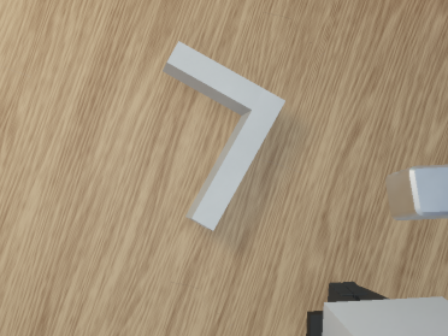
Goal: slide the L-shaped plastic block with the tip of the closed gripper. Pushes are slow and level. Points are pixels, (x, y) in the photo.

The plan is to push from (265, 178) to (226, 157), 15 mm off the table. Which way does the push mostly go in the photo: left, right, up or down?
left

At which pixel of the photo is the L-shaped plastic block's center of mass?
(224, 128)

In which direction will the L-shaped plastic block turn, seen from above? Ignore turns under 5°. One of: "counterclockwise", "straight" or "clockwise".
clockwise
